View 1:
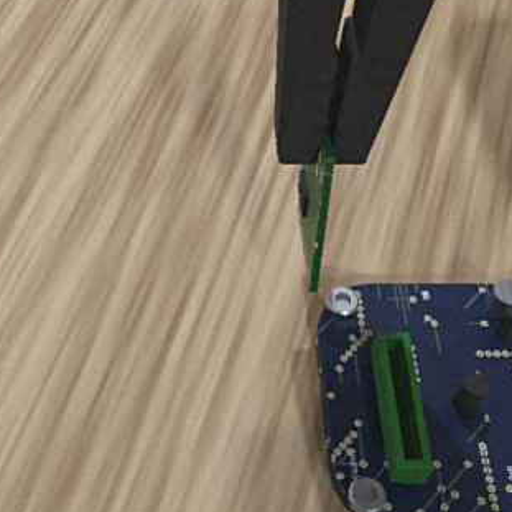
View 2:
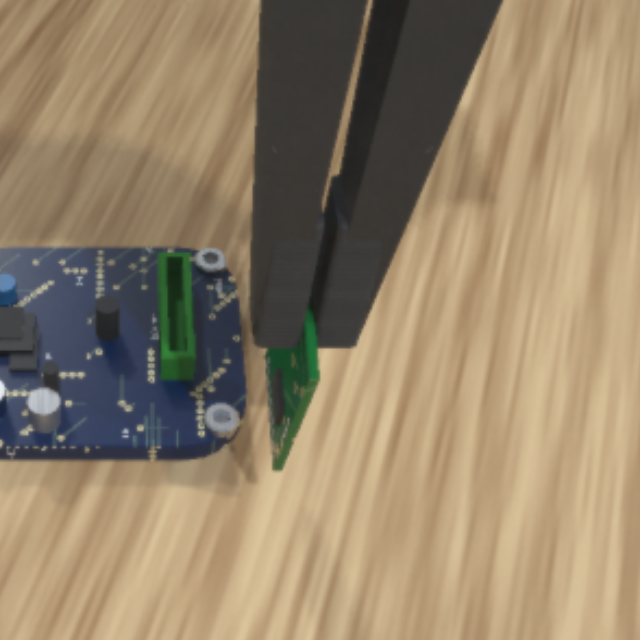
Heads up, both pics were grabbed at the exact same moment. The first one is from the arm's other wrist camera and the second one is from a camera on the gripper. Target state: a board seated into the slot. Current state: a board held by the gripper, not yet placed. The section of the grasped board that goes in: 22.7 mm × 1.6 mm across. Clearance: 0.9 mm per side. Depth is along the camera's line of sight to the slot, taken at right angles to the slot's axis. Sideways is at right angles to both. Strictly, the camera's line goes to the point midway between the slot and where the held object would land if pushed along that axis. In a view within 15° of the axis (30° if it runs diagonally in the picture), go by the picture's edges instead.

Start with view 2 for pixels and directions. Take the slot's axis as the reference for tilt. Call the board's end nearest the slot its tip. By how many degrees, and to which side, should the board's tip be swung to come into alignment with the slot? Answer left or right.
3.1 degrees, right
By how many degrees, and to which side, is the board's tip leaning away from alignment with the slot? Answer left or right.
3.1 degrees, left
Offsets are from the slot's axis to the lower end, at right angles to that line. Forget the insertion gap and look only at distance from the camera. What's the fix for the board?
Move it away from the camera.
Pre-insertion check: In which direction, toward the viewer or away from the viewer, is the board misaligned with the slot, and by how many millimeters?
Toward the viewer, 27 mm
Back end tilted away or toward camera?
toward
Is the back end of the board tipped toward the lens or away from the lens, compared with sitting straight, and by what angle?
Toward the lens, 9.1°
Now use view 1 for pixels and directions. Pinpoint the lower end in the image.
(306, 249)
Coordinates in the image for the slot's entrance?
(403, 396)
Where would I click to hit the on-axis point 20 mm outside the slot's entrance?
(427, 346)
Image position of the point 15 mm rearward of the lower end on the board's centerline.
(312, 196)
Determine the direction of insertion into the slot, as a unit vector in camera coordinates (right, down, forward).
[0.00, 0.60, 0.80]
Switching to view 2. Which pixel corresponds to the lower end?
(272, 412)
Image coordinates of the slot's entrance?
(176, 302)
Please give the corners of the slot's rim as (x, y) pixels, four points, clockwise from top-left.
(166, 256), (182, 256), (187, 351), (169, 351)
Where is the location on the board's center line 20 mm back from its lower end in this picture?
(292, 358)
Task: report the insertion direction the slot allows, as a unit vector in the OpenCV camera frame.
[0.00, 0.60, 0.80]
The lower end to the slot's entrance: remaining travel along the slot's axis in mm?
5 mm
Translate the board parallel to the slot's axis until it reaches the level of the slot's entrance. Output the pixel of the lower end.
(270, 427)
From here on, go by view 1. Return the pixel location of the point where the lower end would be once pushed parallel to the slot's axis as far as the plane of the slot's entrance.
(304, 262)
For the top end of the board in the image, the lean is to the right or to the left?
left
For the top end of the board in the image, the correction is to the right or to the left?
right
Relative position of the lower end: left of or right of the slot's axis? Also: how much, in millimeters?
26 mm left
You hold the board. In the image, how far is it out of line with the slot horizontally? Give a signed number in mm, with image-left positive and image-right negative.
+26 mm
